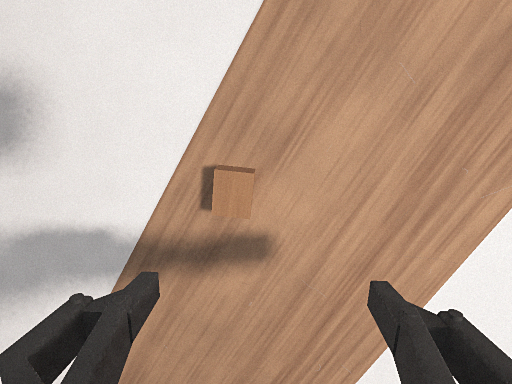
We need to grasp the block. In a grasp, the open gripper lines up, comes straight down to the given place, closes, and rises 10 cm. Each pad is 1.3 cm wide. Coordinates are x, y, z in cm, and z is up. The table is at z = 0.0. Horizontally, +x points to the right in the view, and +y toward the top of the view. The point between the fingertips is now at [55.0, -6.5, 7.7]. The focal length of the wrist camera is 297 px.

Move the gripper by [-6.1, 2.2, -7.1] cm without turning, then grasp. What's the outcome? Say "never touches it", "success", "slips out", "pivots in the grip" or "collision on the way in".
collision on the way in

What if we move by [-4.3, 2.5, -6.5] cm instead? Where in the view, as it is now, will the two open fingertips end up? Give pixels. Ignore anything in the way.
[123, 189] and [267, 193]

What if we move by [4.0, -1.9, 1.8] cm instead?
[248, 356] and [487, 368]

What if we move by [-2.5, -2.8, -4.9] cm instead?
[150, 279] and [296, 285]

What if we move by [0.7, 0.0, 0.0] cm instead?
[175, 285] and [386, 293]

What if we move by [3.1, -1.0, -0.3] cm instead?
[231, 303] and [435, 311]

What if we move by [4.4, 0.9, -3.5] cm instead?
[262, 235] and [433, 241]

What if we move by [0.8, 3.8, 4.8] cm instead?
[110, 259] and [488, 273]
